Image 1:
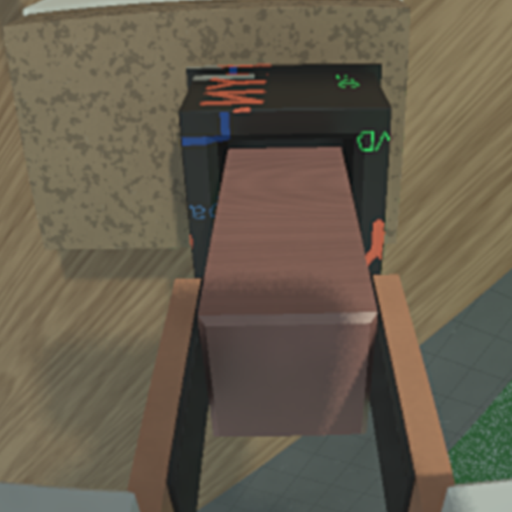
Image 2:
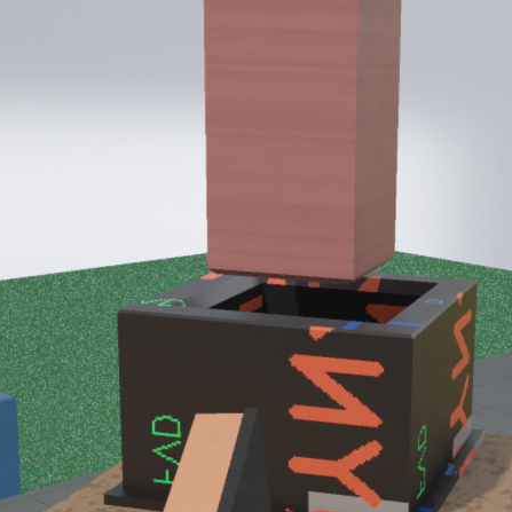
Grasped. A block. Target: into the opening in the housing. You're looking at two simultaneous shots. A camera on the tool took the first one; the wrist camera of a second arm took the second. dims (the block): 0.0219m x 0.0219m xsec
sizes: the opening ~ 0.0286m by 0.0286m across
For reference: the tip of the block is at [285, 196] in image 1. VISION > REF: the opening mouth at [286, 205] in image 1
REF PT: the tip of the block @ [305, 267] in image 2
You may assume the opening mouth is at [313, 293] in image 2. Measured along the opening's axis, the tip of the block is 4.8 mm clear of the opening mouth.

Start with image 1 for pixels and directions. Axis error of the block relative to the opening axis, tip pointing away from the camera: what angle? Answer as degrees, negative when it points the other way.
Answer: 0

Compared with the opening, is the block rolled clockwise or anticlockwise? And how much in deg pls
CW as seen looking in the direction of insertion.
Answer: 0°

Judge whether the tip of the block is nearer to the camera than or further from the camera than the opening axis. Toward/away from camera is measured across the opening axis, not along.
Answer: nearer

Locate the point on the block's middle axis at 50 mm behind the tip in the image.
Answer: [288, 358]

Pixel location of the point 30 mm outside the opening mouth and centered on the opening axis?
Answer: [288, 283]

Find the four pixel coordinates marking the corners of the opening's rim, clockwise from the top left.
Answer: [215, 144], [355, 142], [350, 260], [224, 262]

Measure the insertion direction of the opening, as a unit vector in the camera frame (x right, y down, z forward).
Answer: [-0.01, -0.50, 0.87]

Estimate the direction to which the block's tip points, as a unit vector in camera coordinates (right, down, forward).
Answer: [-0.01, -0.50, 0.87]

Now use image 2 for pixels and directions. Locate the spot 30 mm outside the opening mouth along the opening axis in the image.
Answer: [315, 97]

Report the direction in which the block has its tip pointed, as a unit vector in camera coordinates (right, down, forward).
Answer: [-0.04, 0.97, 0.23]

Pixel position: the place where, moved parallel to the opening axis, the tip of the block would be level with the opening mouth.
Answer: [305, 298]

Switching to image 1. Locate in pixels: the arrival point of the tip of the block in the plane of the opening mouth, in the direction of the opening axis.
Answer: [285, 186]
